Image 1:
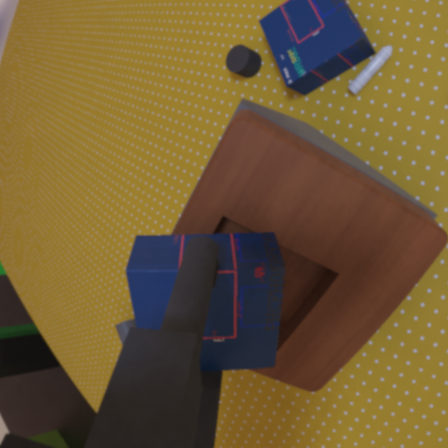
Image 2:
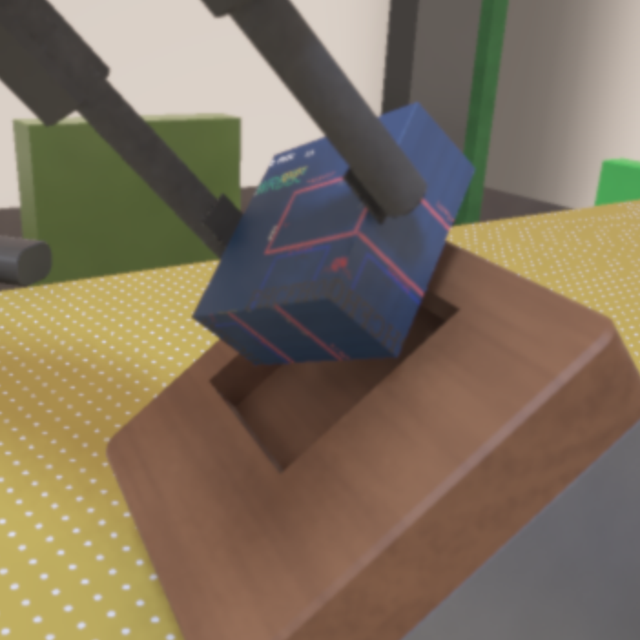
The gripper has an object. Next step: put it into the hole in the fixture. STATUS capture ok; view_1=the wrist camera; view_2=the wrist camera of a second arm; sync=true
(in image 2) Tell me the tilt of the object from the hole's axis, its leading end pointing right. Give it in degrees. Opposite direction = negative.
9

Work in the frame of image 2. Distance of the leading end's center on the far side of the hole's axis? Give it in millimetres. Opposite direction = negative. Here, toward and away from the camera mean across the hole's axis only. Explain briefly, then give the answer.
Image 2: leading end at (359, 273), hole at (321, 348)
Image 1: leading end at (207, 288), hole at (250, 294)
Let g be the gap along the axis, d the offset away from image 2's camera, and s the offset to the right in image 2
s ≈ 20.3 mm
In image 2 it looks 8.9 mm out along the axis: 0.85 g + 0.53 d - 0.03 s = 8.9
In image 1 it looks -18.9 mm across the axis (right is positive): -0.55 d - 0.83 s = -18.9
Solving: g = 8.9 mm, d = 3.7 mm
=> 3.7

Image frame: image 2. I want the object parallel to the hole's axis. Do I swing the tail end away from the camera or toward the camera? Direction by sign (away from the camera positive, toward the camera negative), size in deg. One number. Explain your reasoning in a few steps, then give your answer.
Leading end at (359, 273)
20 mm back along its center line: (309, 226)
If it were straight, that would be at (318, 216)
The difference has a component of 0.7 px toward the camera
At about 1.71 px/mm, that's 0.7 / 1.71 = 0.4 mm
Its tail end leans asin(0.4 / 20) = 1° that way, so its leading end points away from the camera
=> 1

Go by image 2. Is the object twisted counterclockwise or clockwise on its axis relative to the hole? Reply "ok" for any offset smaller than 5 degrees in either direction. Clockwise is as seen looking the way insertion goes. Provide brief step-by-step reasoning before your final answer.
Across its leading end, its midline runs from (319, 362) to (396, 190)
Matched to the hole, that would run from (293, 353) to (427, 190)
So it's rolled about 28° counterclockwise
=> Counterclockwise

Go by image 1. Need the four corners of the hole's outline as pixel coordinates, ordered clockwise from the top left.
(222, 215), (339, 273), (272, 356), (168, 310)

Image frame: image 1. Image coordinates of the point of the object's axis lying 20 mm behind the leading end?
(207, 319)

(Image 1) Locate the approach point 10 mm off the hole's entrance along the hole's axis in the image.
(249, 307)

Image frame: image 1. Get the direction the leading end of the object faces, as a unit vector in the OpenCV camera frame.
[-0.07, -0.37, 0.93]

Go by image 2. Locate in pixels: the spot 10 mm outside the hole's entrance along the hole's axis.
(300, 323)

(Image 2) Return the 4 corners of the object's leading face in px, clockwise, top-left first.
(330, 208), (475, 169), (397, 357), (255, 365)

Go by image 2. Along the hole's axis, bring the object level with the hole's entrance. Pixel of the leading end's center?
(376, 296)

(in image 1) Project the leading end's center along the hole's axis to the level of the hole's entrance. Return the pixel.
(210, 277)
